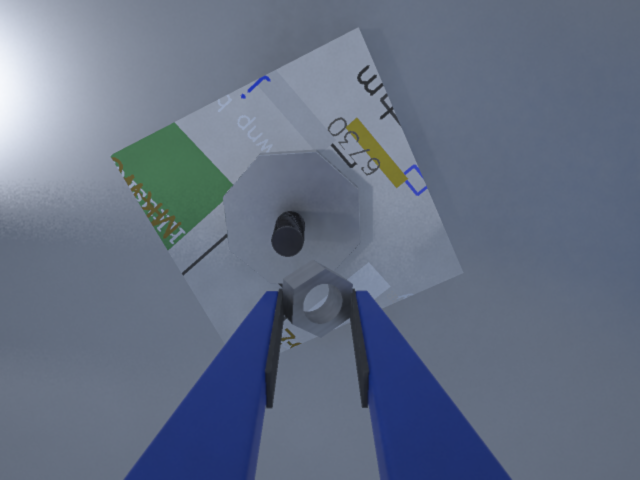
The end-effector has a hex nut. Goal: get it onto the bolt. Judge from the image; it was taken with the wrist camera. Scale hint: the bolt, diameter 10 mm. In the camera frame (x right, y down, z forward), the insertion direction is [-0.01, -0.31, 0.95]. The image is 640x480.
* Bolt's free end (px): (287, 242)
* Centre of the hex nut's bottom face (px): (310, 292)
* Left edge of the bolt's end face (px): (271, 240)
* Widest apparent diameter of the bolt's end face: 32 px
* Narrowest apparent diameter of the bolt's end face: 30 px
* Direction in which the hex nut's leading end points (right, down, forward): [-0.39, -0.24, 0.89]
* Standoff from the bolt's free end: 20.0 mm
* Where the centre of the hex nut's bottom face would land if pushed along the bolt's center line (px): (311, 265)
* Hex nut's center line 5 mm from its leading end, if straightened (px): (310, 300)
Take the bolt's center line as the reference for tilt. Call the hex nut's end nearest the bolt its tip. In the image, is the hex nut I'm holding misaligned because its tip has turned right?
No
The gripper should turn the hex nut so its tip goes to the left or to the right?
So the tip goes to the right.
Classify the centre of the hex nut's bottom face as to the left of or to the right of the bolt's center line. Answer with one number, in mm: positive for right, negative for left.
7.7
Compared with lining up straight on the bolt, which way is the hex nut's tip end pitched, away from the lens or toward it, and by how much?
Away from the lens, 5.0°
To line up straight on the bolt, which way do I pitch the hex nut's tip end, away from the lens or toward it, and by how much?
Toward the lens, 5.0°
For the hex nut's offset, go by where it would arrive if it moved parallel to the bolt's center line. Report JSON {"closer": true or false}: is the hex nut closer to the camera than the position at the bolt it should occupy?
{"closer": false}
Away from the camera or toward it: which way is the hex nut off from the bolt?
away
